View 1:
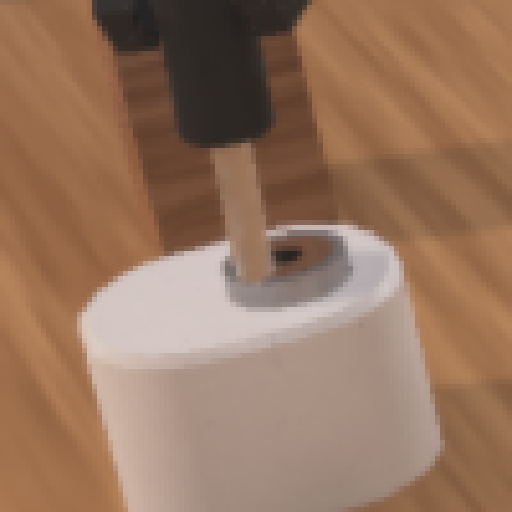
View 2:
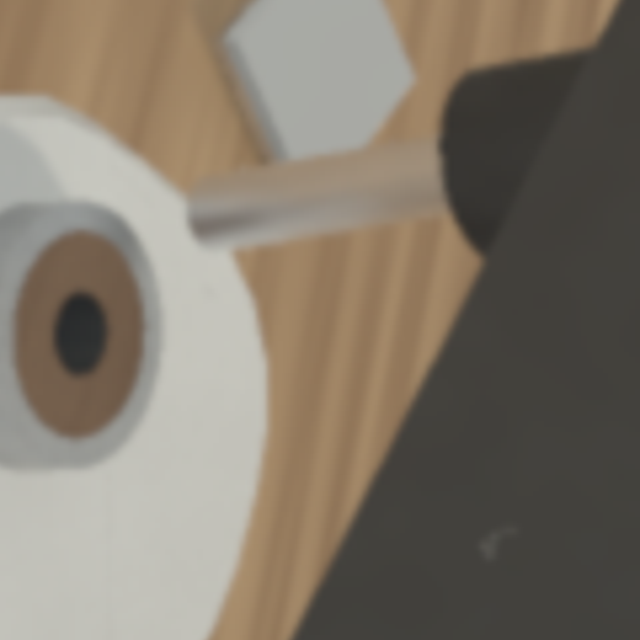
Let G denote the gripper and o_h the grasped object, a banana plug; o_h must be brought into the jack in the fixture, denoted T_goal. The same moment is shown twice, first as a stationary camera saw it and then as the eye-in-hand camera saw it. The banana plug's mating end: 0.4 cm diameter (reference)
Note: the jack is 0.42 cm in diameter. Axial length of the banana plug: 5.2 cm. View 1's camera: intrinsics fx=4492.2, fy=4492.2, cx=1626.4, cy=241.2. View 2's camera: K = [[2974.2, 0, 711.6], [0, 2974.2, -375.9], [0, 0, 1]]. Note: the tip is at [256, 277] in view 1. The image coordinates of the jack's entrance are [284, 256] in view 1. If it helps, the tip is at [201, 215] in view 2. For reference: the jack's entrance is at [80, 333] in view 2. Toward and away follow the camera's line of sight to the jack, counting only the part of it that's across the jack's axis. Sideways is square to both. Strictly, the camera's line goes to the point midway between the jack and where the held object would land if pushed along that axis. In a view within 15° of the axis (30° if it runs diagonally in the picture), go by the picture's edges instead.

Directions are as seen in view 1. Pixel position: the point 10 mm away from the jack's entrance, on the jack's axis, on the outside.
[263, 172]
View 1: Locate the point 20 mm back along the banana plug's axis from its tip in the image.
[223, 109]
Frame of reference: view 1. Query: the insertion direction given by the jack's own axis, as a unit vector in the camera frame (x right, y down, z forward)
[0.09, 0.90, 0.43]
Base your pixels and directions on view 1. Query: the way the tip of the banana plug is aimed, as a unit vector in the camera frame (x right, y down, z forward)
[0.02, 0.87, 0.49]
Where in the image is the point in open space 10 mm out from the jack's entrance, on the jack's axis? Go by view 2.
[242, 327]
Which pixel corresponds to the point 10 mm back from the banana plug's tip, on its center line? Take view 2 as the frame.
[359, 188]
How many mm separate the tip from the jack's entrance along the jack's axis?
2.0 mm
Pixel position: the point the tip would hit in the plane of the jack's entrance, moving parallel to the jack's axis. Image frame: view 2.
[170, 217]
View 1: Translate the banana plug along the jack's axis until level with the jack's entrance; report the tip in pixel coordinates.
[260, 294]
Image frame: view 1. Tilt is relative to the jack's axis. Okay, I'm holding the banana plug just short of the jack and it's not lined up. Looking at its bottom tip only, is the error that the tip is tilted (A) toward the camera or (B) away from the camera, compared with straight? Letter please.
B
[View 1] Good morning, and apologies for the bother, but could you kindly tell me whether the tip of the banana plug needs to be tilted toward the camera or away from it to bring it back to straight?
Toward
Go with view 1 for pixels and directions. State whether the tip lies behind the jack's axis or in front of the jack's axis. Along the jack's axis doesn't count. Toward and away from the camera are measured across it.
In front
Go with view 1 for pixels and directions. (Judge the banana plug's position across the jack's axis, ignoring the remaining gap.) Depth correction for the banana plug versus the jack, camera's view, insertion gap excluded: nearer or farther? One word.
farther
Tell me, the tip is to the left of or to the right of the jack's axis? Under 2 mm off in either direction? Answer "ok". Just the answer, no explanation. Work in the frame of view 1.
Left
